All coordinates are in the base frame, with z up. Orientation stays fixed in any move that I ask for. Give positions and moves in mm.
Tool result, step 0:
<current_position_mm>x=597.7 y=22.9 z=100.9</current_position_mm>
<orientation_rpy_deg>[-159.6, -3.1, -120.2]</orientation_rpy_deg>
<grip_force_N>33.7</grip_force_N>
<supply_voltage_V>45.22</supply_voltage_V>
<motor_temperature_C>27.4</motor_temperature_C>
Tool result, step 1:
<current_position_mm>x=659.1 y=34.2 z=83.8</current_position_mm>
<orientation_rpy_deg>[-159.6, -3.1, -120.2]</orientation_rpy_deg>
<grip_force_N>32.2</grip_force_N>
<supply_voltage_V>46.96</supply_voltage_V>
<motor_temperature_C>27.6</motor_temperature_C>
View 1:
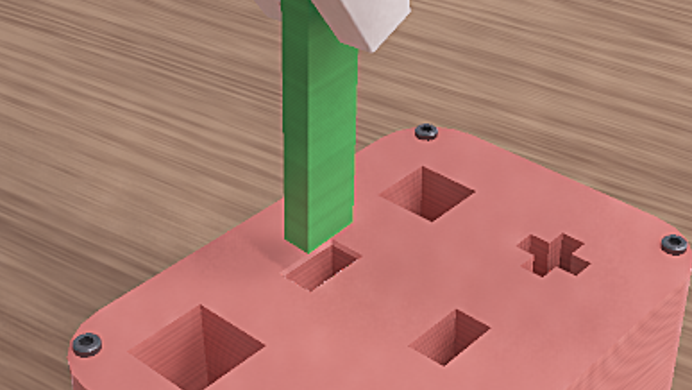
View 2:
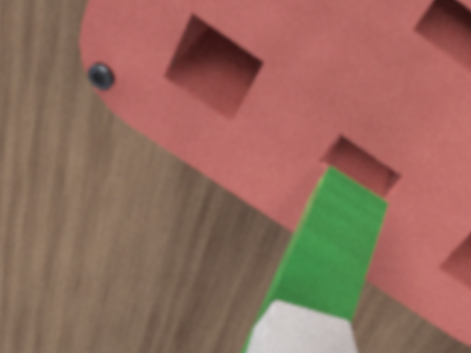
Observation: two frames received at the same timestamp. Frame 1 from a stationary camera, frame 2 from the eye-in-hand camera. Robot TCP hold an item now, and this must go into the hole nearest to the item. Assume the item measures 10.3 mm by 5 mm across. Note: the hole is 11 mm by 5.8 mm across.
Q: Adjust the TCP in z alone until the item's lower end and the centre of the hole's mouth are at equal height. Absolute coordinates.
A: x=659.1 y=34.2 z=76.9
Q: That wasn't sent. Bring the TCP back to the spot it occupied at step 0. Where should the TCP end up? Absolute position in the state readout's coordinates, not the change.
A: x=597.7 y=22.9 z=100.9
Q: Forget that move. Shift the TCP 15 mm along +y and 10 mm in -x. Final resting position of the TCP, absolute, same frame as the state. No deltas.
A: x=649.1 y=49.2 z=83.8
